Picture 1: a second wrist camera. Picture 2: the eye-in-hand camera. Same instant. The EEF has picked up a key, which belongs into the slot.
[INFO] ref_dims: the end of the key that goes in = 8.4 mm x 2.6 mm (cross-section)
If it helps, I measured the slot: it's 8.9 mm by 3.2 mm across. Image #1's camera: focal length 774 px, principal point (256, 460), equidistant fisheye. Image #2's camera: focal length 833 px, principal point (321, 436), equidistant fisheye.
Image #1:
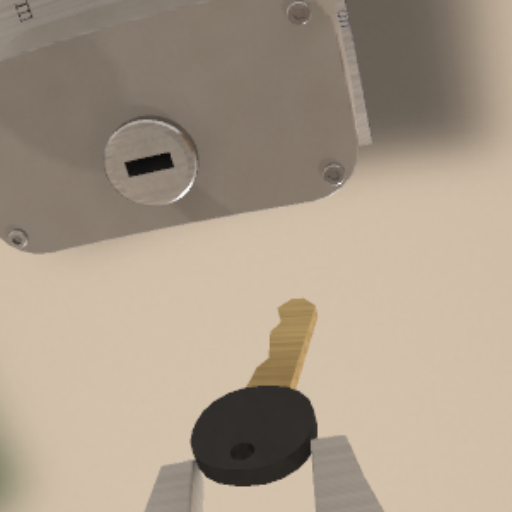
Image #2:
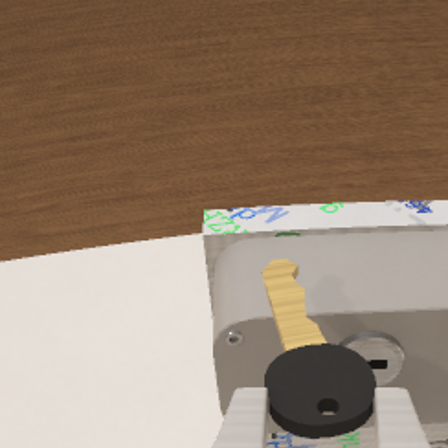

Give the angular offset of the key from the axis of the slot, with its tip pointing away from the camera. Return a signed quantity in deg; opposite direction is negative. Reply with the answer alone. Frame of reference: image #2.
-1
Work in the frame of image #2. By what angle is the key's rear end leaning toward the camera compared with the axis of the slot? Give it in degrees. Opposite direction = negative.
-1
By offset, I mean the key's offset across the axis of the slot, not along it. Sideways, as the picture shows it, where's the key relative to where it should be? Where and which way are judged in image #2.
Too far left
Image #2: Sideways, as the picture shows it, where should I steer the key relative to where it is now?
Further right
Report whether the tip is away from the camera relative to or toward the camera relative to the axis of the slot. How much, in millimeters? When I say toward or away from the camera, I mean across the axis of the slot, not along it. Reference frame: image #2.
Toward, 36.2 mm
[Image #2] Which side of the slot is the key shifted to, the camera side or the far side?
The camera side, 36.2 mm.
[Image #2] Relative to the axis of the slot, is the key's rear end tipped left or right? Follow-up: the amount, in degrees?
Right, 9 degrees
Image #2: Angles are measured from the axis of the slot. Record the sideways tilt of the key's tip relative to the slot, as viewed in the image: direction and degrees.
Left, 9°
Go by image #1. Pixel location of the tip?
(299, 304)
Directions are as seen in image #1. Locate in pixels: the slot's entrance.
(149, 164)
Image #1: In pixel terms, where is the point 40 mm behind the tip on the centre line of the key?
(251, 442)
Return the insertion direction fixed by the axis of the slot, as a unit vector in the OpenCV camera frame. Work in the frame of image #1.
[0.08, -0.70, 0.71]
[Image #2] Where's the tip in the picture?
(278, 264)
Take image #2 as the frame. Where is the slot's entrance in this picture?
(369, 364)
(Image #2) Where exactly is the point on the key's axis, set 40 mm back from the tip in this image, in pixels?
(322, 397)
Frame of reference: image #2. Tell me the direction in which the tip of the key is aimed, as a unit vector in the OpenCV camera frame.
[-0.23, -0.75, 0.62]
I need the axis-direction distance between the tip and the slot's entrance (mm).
2.1 mm
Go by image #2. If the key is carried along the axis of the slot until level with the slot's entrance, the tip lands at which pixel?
(278, 258)
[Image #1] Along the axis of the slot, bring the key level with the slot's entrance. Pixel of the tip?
(299, 298)
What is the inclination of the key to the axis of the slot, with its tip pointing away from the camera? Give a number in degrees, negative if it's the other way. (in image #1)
-4
